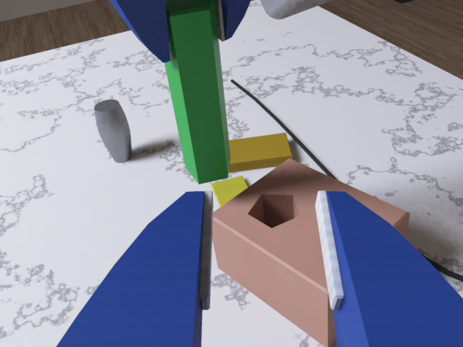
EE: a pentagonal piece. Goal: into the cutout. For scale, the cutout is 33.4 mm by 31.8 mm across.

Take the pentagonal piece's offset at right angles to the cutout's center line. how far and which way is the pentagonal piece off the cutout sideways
38 mm left

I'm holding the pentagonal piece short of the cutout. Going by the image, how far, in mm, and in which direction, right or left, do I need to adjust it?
38 mm, right

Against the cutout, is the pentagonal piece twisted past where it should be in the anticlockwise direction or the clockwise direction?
clockwise

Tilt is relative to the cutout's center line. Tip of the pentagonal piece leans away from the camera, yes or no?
Yes

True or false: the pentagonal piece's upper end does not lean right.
false

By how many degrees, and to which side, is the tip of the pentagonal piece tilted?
2° to the left

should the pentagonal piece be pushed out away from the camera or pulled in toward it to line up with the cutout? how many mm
pulled in toward the camera, 24 mm

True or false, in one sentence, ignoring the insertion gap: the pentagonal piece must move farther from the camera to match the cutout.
False, it must not move farther from the camera.

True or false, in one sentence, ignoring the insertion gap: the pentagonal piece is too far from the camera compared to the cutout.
True, it is too far from the camera.
